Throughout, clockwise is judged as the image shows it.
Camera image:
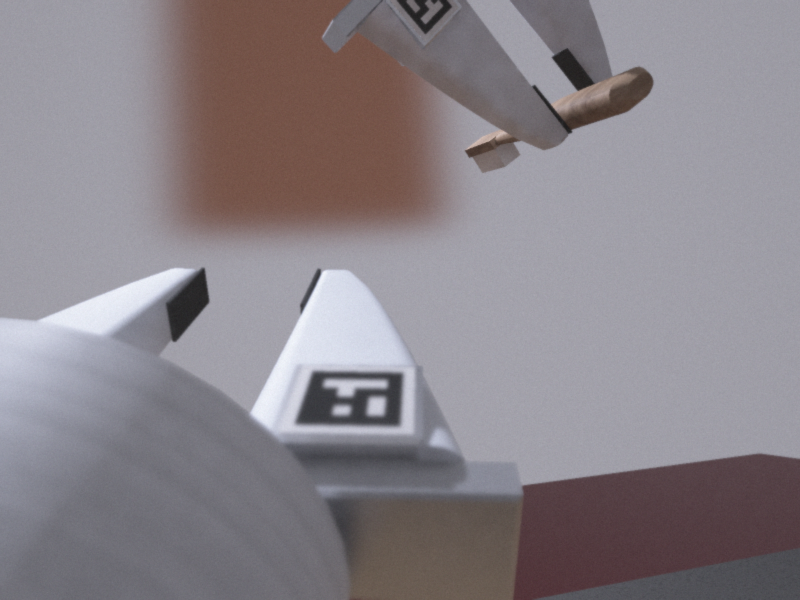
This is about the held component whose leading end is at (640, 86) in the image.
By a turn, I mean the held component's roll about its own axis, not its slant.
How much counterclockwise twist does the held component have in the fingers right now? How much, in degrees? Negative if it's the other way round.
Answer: -10
